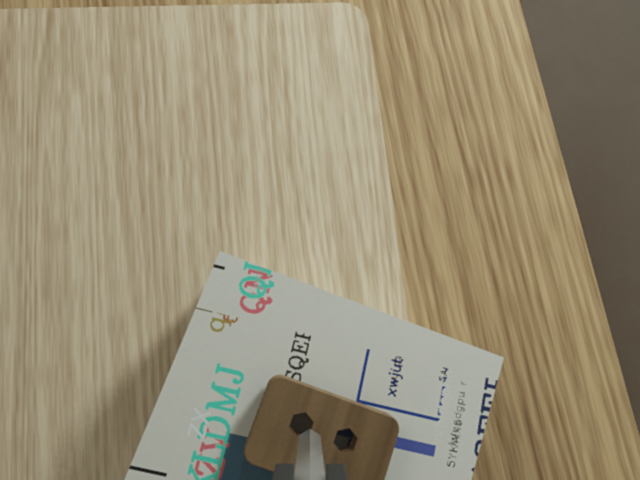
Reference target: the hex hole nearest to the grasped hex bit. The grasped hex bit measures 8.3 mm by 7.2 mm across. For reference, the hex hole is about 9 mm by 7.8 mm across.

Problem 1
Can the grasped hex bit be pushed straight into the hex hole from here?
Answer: No. Tilt the grasped hex bit's back end 5 degrees to the right, pivoting on its tip. Turn it 19 degrees clockwise, as seen from its back end. Move the grasped hex bit 0.002 m to the left and 0.004 m toward the top of the picture. Then slide it straight in.
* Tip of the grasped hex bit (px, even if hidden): (309, 441)
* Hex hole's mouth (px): (301, 424)
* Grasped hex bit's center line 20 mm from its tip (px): (309, 455)

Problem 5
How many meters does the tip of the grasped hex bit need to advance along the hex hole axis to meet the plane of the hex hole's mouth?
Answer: Can't tell exactly when looking along the axis: roughly 0.003 to 0.021 m. A look from the side would help.
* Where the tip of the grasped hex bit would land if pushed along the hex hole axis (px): (307, 435)
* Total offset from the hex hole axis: 0.004 m
